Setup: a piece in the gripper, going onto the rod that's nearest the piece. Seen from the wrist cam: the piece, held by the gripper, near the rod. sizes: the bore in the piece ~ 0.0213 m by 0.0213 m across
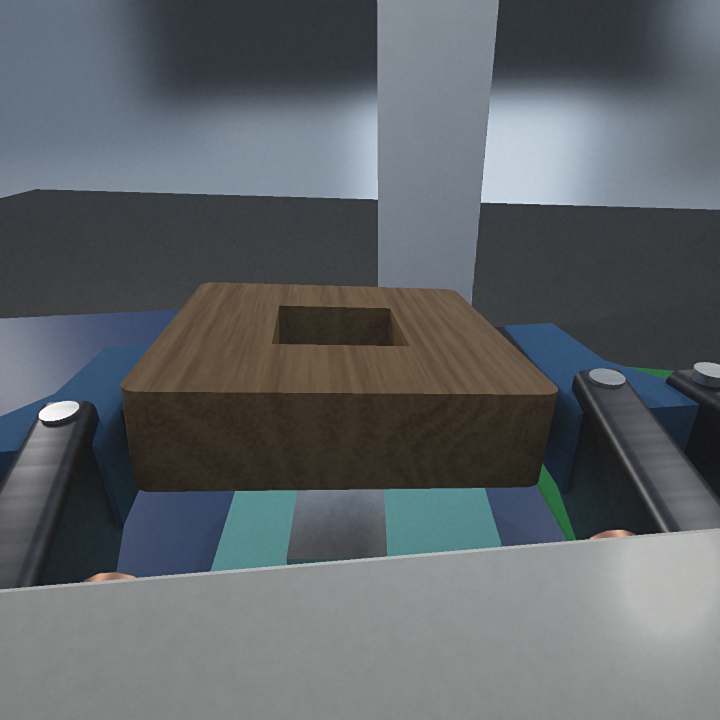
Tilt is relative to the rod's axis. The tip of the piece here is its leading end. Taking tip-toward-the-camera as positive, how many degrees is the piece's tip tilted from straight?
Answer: 7 degrees
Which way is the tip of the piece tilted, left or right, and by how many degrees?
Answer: Left, 5 degrees
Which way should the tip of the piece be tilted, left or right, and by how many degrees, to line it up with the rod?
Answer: Right, 5 degrees
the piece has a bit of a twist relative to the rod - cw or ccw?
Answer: ccw
